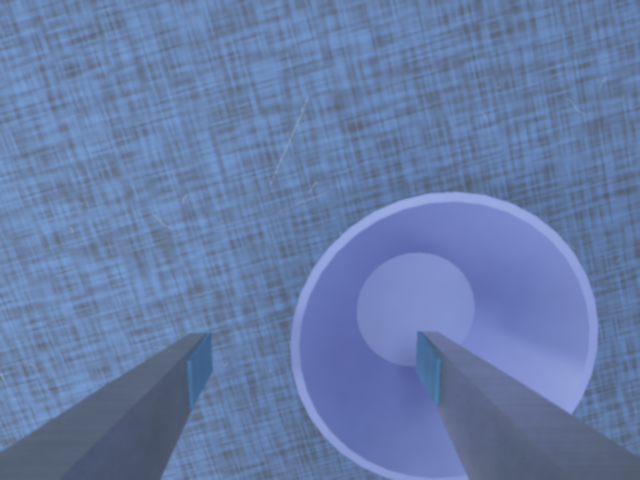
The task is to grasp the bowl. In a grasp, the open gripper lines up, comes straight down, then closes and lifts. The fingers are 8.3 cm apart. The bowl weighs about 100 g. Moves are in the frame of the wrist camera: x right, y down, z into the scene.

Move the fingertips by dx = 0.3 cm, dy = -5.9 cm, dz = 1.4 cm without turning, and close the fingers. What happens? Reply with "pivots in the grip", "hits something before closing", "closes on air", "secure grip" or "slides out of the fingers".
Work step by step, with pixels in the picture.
Open fingertips: [228, 208] and [415, 208]
Their height above the table: 2.3 cm
Way in: a finger hits the bowl at [437, 194].
Answer: hits something before closing

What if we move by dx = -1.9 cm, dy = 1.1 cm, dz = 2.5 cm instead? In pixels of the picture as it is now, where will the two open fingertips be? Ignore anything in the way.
[186, 359] and [362, 358]

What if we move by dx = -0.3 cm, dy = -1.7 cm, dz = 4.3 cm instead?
[230, 293] and [390, 293]
